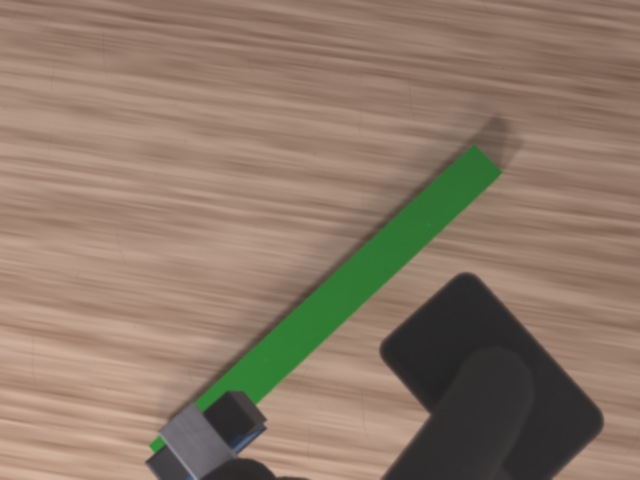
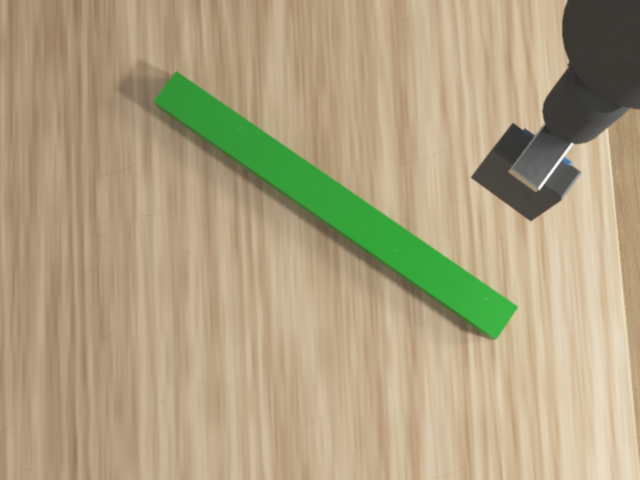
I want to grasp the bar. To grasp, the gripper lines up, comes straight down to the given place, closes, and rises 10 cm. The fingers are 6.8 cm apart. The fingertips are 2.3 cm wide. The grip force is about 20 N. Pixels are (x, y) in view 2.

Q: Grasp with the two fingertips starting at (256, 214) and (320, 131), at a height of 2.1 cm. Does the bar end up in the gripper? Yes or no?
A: No
